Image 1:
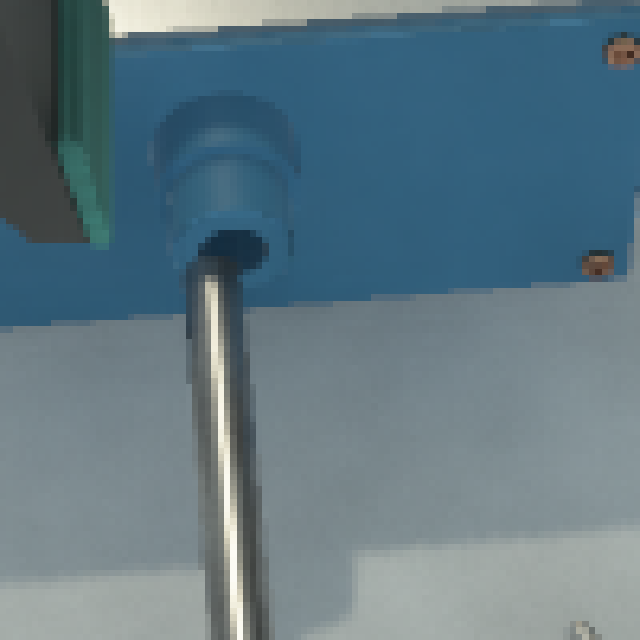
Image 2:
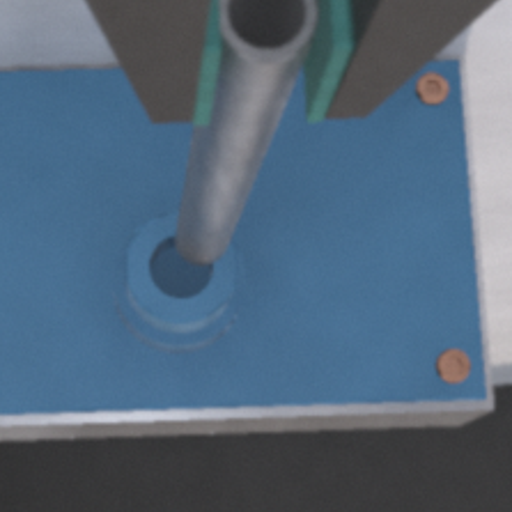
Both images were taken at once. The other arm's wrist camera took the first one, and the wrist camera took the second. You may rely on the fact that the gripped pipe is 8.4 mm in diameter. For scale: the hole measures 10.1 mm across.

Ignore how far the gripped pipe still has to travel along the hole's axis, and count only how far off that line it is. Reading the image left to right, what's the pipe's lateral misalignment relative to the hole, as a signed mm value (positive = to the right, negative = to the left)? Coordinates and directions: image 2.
+3.2 mm
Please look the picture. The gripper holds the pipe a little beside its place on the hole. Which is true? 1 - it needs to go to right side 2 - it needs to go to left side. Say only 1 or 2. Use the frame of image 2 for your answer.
2
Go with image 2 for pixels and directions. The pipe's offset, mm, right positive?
3.2 mm
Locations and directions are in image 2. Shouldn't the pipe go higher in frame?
No
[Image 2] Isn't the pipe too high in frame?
Yes
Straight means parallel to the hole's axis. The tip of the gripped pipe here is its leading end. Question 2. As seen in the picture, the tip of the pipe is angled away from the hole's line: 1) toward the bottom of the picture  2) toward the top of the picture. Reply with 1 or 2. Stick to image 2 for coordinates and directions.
2
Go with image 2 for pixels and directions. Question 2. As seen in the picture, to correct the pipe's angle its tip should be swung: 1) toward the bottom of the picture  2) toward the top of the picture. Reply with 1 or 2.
1
